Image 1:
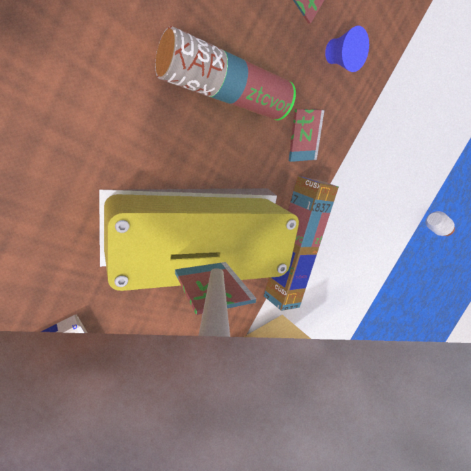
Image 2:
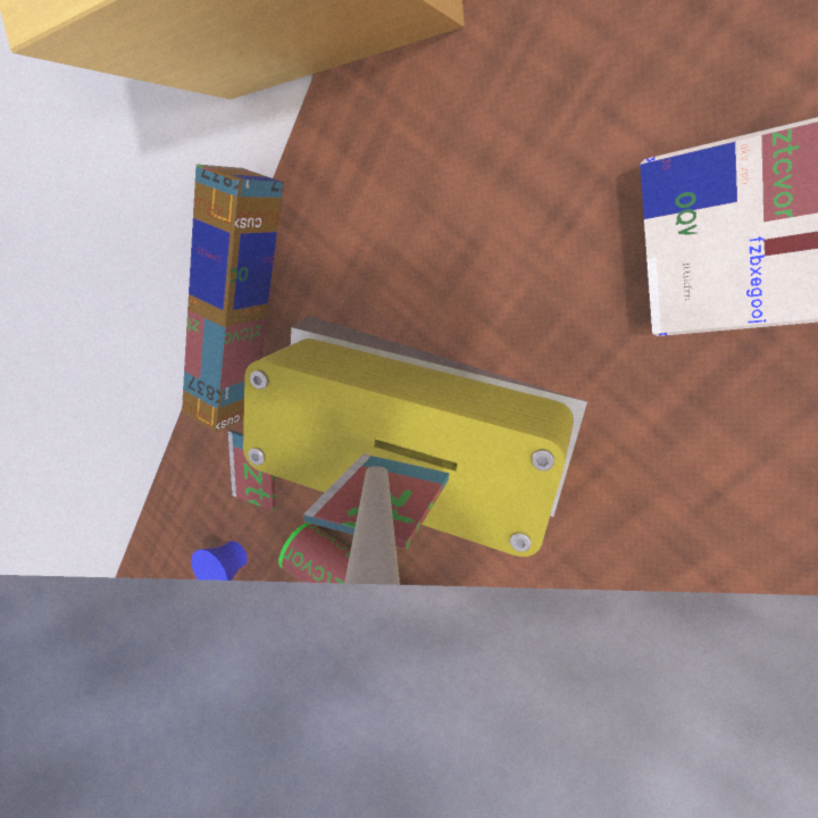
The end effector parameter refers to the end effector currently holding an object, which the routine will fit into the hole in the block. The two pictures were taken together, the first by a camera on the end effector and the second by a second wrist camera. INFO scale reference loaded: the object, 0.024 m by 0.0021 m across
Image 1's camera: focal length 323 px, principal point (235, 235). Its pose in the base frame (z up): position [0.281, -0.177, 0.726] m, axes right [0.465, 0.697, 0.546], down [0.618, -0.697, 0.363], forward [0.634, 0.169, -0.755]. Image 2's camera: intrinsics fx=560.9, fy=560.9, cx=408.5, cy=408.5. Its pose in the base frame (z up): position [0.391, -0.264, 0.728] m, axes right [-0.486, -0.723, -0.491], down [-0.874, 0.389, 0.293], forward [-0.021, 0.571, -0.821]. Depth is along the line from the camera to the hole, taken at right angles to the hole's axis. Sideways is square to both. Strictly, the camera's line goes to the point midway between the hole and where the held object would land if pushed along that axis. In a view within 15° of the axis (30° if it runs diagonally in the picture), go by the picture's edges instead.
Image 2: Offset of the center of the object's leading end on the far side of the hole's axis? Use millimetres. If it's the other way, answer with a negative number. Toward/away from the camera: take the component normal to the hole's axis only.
-1.4

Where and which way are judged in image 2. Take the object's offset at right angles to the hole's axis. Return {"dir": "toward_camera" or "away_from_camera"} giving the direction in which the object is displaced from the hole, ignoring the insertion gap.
{"dir": "toward_camera"}

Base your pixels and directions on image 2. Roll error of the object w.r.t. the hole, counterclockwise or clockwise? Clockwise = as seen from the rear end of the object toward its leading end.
counterclockwise
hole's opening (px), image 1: (196, 256)
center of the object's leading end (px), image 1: (200, 267)
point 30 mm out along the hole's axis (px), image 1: (218, 288)
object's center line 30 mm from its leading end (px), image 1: (225, 303)
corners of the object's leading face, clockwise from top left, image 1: (174, 269), (225, 261), (225, 265), (174, 273)
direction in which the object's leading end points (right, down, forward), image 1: [-0.40, -0.37, 0.84]
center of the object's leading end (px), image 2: (405, 466)
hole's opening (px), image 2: (414, 455)
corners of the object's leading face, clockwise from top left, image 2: (363, 453), (449, 472), (448, 479), (363, 460)
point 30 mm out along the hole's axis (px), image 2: (371, 509)
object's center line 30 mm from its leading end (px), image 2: (357, 526)
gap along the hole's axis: 9.2 mm
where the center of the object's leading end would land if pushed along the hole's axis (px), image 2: (416, 451)
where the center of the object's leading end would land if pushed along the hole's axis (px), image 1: (194, 258)
